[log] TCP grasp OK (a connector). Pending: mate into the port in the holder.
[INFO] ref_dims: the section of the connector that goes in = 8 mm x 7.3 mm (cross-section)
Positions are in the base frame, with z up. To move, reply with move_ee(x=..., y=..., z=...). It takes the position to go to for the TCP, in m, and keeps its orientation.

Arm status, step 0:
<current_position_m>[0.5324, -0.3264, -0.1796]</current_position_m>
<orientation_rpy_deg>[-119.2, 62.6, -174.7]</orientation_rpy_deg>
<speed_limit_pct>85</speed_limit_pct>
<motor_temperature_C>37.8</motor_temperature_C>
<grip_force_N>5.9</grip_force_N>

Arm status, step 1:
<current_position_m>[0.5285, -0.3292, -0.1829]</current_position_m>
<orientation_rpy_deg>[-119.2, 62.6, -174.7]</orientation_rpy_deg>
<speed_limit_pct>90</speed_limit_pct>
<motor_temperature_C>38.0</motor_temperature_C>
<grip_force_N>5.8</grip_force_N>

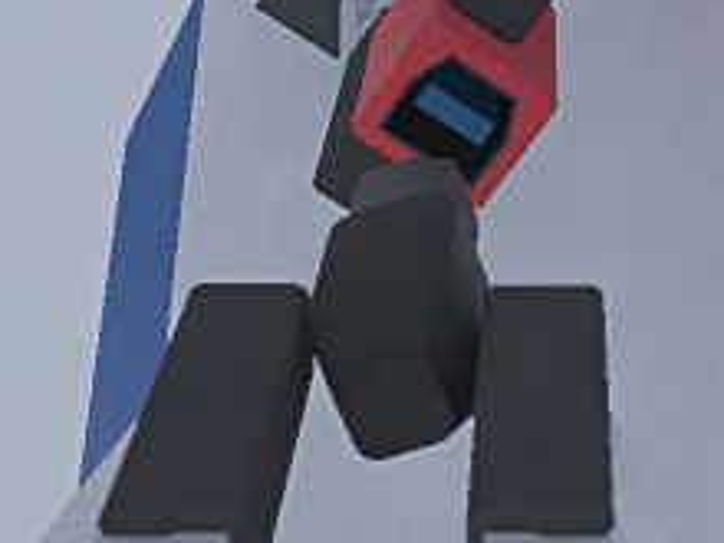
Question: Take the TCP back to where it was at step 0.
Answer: move_ee(x=0.5324, y=-0.3264, z=-0.1796)

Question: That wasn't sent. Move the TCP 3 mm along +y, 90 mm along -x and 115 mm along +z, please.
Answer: move_ee(x=0.4385, y=-0.3262, z=-0.0679)
